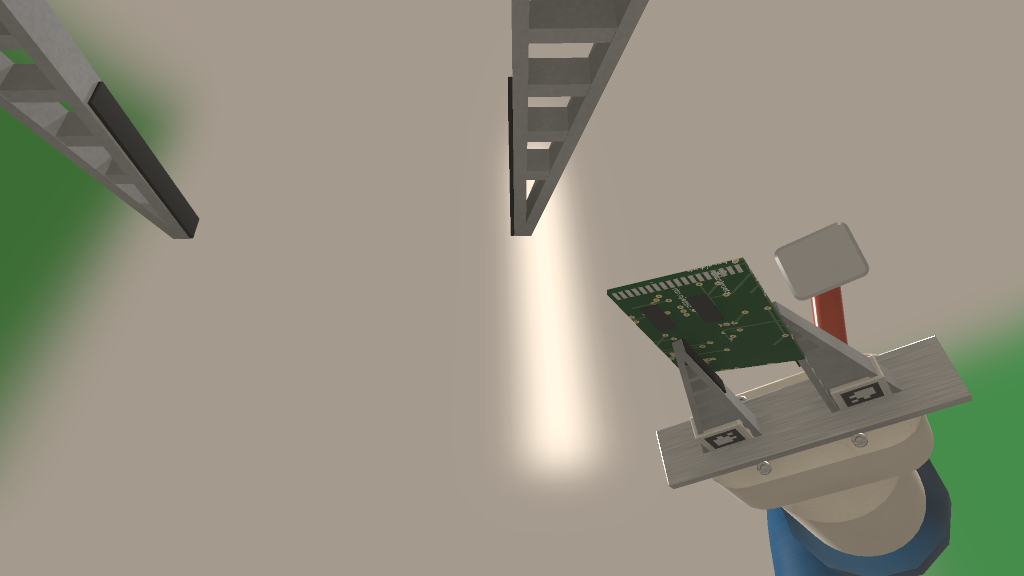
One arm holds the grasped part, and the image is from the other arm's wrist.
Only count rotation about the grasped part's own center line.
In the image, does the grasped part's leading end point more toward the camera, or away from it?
Toward
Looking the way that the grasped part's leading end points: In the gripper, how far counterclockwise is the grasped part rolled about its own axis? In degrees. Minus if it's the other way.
14
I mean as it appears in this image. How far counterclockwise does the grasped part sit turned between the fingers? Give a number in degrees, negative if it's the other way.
-14
